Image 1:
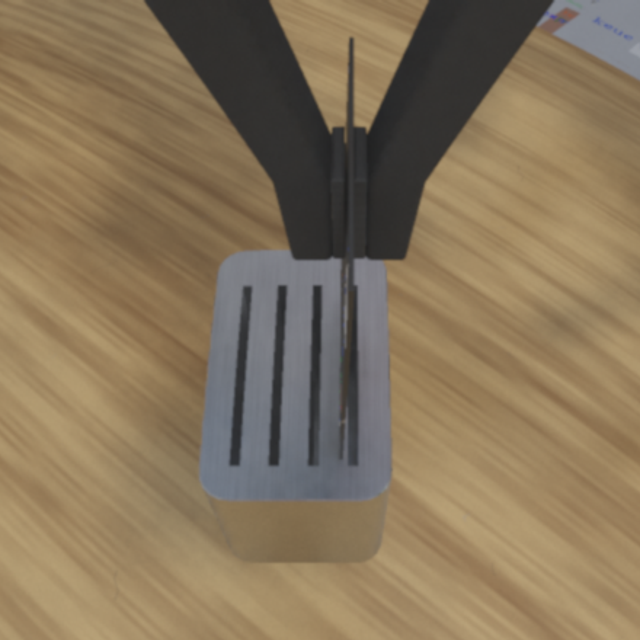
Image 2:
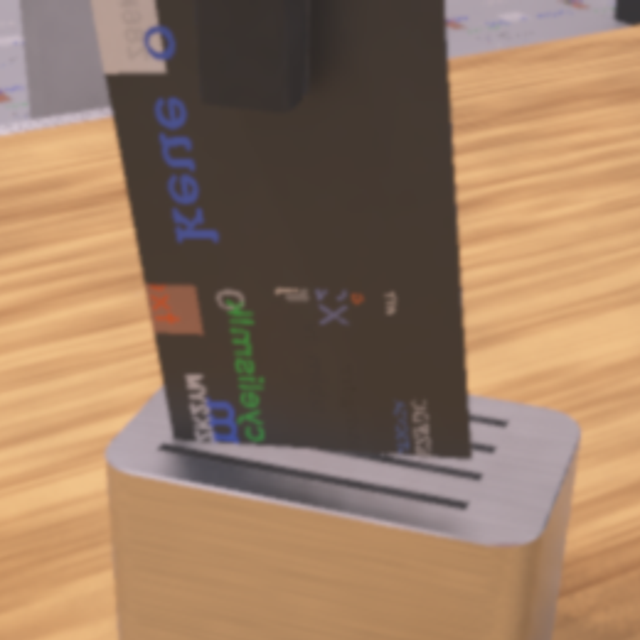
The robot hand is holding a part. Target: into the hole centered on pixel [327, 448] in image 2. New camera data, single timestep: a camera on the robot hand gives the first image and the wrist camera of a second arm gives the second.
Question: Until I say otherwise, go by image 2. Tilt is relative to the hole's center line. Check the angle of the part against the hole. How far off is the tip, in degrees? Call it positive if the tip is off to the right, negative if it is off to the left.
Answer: +8°

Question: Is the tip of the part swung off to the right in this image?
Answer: Yes.

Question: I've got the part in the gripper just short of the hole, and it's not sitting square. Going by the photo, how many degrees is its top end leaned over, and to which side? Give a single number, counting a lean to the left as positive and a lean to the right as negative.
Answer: 8°

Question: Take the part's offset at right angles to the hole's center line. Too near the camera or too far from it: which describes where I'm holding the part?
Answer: Too near the camera.

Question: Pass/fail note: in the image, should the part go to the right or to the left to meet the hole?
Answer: To the right

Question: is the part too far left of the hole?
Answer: yes

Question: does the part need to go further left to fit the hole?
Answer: no
